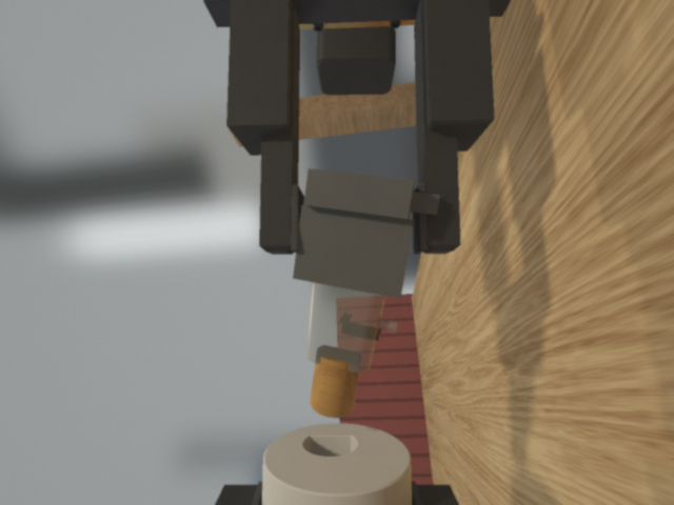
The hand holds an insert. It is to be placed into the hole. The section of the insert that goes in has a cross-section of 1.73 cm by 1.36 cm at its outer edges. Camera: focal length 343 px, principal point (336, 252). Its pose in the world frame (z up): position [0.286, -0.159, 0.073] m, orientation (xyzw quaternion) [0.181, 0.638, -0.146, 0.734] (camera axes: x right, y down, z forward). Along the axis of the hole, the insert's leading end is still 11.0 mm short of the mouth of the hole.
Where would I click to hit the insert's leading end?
(331, 405)
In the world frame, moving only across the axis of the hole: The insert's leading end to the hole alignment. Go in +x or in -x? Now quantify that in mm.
-x, 6.3 mm
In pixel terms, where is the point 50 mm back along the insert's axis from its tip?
(349, 279)
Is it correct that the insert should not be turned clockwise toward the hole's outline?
Yes
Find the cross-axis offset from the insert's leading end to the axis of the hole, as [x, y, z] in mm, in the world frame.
[-6.3, 2.4, -0.5]
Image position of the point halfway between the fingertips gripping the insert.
(358, 252)
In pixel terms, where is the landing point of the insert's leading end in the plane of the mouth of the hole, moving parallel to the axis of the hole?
(331, 435)
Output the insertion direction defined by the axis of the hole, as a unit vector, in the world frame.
[0.35, 0.93, 0.07]
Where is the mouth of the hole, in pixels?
(330, 443)
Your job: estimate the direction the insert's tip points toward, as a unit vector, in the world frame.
[0.51, 0.83, 0.23]
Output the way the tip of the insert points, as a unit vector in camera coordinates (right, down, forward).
[-0.14, 0.99, 0.10]
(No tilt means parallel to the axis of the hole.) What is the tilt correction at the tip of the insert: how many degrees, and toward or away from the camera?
12° toward the camera
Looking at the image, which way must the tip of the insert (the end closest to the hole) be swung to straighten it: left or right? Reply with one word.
right
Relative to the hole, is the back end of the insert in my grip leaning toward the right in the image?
Yes
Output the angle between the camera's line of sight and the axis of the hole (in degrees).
67°
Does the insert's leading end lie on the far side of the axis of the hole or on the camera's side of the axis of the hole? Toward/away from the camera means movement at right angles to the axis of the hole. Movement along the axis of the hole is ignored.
Far side
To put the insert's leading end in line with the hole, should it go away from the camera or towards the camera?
Towards
